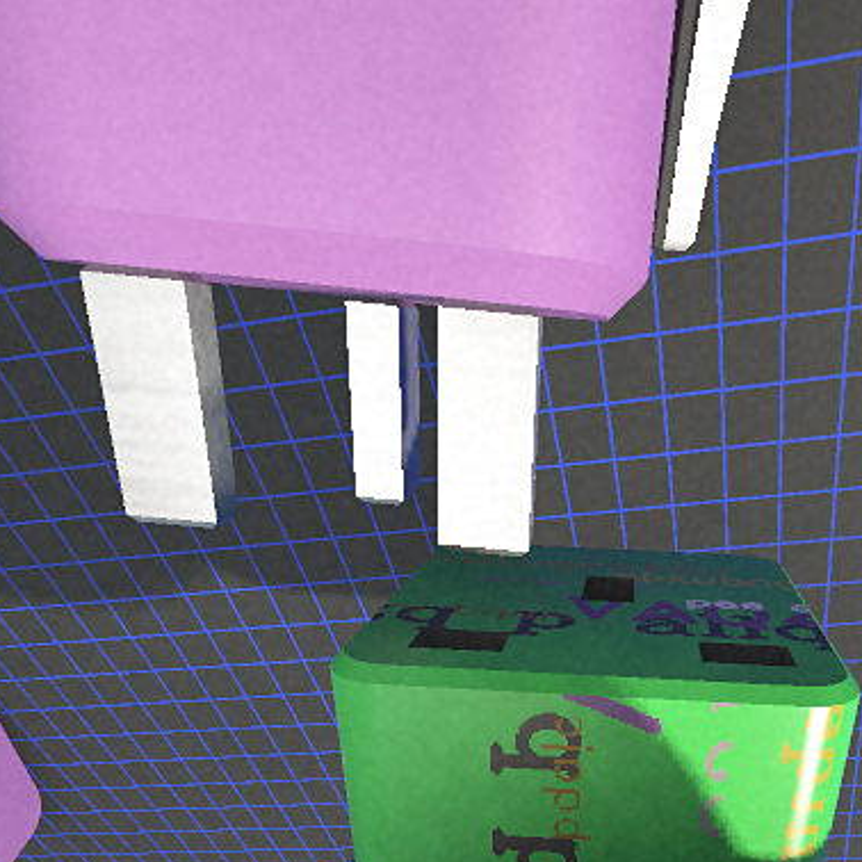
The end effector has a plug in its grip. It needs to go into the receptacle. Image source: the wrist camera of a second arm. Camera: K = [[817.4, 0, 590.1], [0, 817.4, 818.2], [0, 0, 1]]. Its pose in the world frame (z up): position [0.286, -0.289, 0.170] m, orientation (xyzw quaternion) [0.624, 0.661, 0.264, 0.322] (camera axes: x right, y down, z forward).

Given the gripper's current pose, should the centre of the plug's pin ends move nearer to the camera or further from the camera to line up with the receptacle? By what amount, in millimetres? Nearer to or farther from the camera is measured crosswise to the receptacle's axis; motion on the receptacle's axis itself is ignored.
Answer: 3.5 mm nearer

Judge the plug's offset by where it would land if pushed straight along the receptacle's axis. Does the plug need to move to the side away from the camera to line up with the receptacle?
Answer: No

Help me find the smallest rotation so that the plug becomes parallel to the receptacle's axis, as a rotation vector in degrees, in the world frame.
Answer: [-1, 0, 3]

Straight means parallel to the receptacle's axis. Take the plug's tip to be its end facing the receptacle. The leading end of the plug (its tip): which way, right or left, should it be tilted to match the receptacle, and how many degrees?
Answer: Right, 3°

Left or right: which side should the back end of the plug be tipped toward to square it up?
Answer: Left

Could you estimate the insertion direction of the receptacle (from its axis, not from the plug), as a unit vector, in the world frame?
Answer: [0.95, 0.01, 0.32]

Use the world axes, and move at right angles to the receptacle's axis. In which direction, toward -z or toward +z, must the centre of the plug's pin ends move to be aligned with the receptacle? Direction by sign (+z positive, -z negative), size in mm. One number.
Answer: -0.5

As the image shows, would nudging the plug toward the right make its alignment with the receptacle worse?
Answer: No

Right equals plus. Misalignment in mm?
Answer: -19.8 mm
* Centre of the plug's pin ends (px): (369, 511)
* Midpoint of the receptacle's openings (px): (606, 611)
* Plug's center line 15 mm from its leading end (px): (359, 299)
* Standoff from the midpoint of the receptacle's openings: 7.3 mm
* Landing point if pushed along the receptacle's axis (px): (378, 598)
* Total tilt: 3°
